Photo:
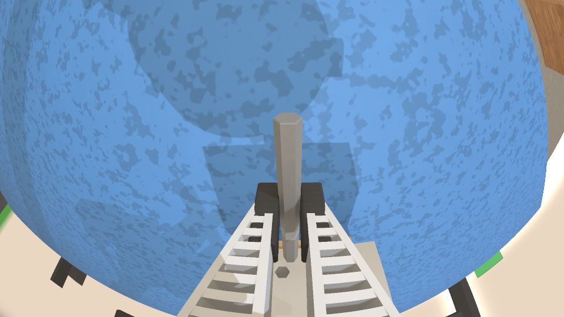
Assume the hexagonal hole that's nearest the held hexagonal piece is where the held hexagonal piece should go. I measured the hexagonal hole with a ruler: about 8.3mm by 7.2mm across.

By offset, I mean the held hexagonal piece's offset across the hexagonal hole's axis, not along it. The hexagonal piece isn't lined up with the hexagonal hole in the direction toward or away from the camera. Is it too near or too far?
Too far
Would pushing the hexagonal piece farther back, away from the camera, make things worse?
Yes
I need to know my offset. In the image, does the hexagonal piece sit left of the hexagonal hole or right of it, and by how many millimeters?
Right of it, 4.7 mm
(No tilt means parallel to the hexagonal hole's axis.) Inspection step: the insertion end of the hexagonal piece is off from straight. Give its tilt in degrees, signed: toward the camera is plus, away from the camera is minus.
-3°
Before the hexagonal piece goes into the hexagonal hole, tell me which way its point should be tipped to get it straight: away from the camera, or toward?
Toward
